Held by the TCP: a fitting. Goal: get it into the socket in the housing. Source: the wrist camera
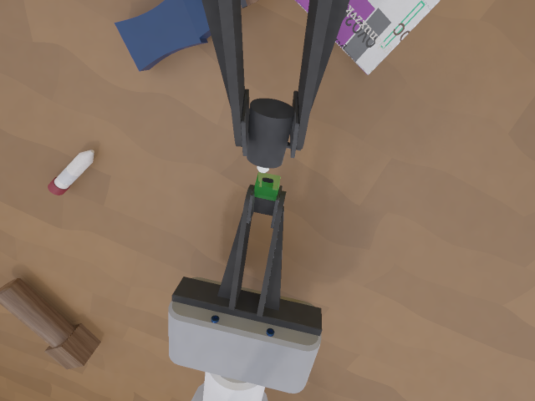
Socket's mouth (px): (267, 180)
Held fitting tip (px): (262, 171)
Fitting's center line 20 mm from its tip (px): (266, 144)
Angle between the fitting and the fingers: 9°
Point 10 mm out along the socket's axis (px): (269, 166)
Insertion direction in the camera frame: [-0.05, 0.53, 0.85]
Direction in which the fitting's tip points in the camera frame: [-0.10, 0.45, 0.89]
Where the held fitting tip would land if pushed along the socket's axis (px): (262, 175)
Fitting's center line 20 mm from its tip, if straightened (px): (264, 141)
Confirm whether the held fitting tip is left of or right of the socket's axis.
Left
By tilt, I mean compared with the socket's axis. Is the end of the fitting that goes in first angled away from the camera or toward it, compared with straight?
away
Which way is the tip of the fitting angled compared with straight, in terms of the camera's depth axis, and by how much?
Away from the camera, 5°
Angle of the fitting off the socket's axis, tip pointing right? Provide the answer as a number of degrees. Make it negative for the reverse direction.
-3
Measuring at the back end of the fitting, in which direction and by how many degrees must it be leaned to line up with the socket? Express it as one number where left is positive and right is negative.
+3°
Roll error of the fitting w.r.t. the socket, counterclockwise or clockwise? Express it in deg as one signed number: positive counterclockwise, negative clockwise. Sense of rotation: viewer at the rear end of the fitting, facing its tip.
+2
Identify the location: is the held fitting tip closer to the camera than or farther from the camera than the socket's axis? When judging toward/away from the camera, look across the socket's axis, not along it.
Farther
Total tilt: 6°
